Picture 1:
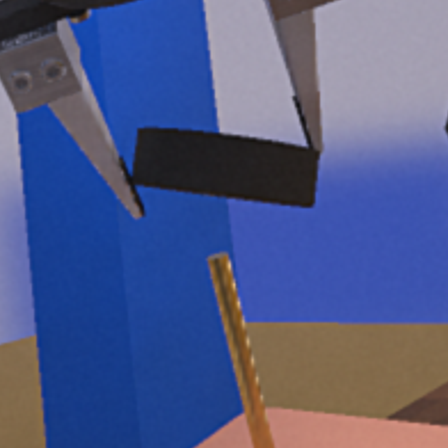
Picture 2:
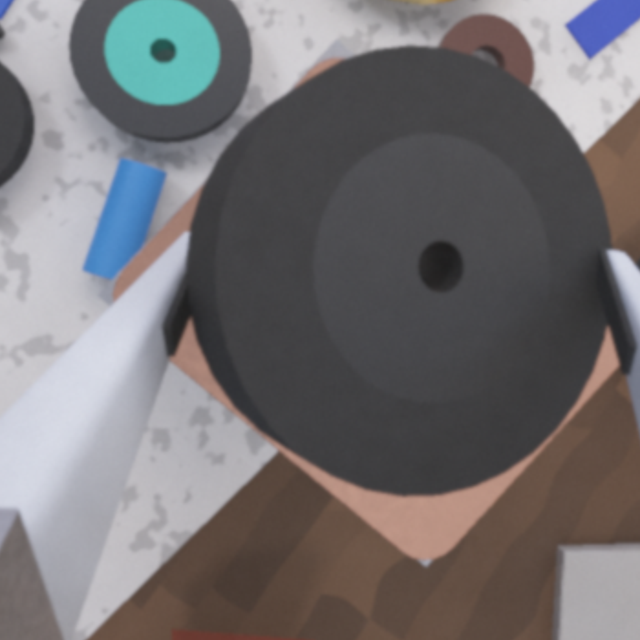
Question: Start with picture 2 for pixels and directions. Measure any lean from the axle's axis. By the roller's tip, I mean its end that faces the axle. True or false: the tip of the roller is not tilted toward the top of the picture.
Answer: True
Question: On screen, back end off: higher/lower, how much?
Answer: Higher, 9°
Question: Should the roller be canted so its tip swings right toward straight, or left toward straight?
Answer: Right
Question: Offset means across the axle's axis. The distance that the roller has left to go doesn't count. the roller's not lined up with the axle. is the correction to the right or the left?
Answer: to the left
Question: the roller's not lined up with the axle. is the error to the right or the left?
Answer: to the right
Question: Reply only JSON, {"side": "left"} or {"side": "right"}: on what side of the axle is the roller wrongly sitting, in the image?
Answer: {"side": "right"}
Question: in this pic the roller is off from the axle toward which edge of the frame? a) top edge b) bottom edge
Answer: a
